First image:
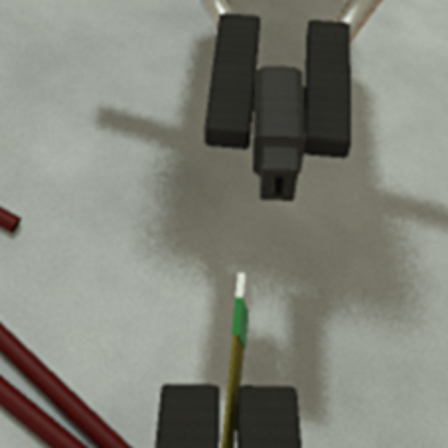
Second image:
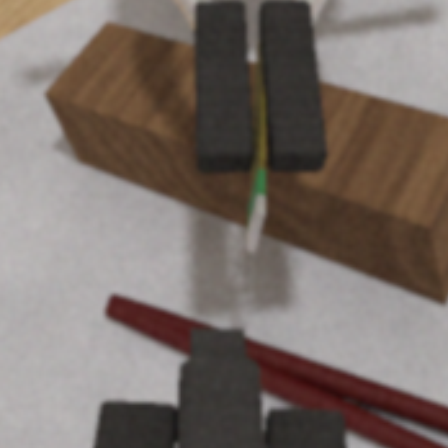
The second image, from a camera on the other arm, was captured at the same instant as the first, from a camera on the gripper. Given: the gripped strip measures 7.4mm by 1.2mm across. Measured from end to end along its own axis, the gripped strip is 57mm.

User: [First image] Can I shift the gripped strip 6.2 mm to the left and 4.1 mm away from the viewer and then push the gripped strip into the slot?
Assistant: Not yet. That move goes the wrong way. Tilt the gripped strip's tail end 5° to the right, pivoting on its tip. Turn it 10° clockwise, as seen from its tail end. Shift the gripped strip 6.2 mm to the right and 4.1 mm away from the viewer. Then push it straight in.
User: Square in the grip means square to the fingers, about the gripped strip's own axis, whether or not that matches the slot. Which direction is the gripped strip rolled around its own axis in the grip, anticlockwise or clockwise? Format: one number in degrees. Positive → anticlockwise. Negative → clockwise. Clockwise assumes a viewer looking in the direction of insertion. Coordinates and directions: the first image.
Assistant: 10
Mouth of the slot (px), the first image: (278,186)
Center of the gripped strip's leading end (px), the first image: (244,281)
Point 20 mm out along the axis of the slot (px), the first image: (280,290)
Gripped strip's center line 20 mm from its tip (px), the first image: (232,408)
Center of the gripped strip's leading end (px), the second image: (255,232)
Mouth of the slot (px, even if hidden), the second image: (216,363)
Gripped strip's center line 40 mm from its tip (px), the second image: (260,81)
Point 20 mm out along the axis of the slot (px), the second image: (212,253)
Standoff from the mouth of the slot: 20.1 mm
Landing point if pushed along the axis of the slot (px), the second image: (265,341)
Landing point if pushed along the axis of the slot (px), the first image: (246,176)
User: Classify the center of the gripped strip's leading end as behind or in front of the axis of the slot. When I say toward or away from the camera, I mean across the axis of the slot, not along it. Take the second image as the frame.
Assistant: In front
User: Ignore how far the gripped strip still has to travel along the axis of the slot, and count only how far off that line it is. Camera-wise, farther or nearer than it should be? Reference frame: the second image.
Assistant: Nearer
